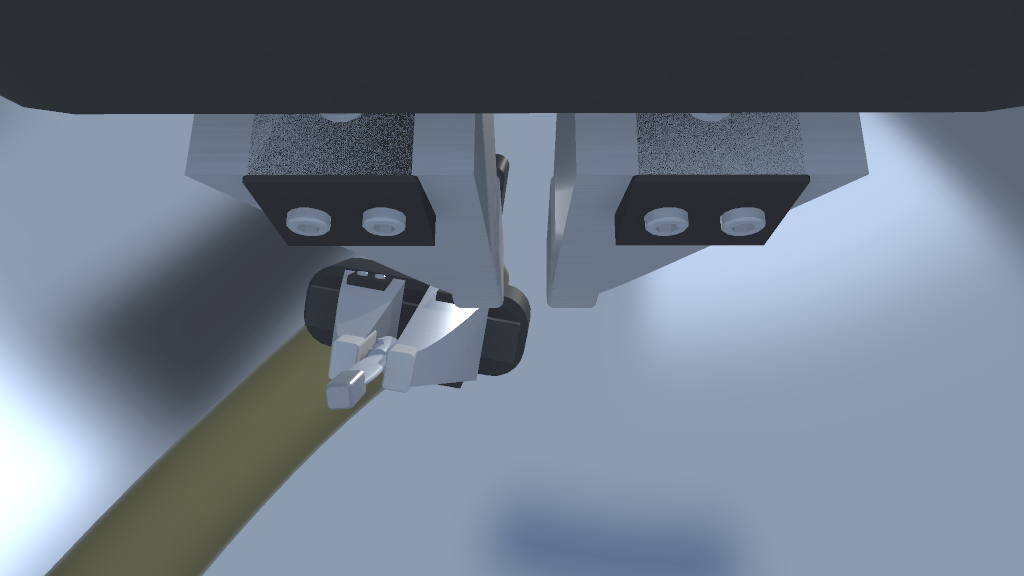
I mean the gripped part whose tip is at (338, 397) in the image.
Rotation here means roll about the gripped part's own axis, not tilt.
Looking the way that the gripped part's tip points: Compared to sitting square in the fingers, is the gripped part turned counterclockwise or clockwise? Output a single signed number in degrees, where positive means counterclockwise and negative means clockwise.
-14

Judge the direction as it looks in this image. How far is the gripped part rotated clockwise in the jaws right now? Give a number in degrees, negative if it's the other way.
-14

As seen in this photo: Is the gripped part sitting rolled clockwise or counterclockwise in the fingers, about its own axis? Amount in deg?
Counterclockwise, 14°

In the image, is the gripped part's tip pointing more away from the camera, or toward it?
Toward

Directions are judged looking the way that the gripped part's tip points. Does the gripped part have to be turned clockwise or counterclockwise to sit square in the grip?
Counterclockwise
